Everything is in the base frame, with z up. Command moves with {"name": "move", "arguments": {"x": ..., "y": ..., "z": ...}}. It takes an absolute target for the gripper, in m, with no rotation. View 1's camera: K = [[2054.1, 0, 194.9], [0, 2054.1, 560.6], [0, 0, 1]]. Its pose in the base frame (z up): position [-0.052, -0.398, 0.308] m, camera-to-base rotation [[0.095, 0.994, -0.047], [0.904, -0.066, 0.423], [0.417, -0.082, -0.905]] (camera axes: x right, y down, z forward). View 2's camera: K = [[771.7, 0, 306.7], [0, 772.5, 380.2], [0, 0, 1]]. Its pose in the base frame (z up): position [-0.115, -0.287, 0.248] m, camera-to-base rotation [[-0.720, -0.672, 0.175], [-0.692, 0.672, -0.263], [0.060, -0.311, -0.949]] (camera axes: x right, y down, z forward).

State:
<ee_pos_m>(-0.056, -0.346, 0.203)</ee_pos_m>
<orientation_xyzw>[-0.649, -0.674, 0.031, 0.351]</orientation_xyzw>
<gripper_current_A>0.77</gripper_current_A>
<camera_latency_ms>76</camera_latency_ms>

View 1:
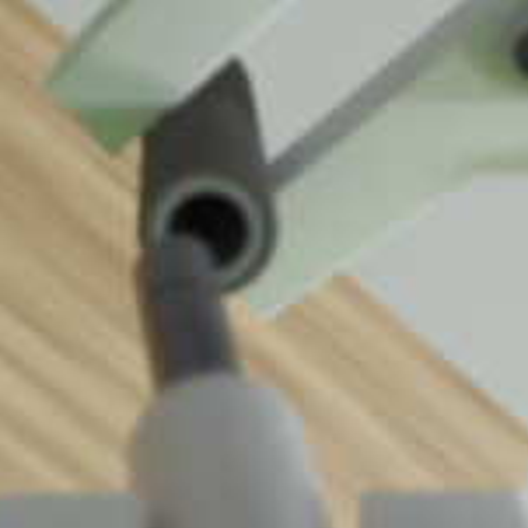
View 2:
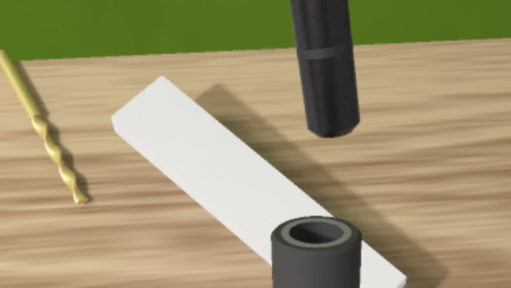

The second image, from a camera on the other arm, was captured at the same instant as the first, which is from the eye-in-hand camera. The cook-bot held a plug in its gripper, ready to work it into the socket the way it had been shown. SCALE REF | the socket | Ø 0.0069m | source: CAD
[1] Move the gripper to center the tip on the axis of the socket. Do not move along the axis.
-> {"name": "move", "arguments": {"x": -0.055, "y": -0.343, "z": 0.204}}
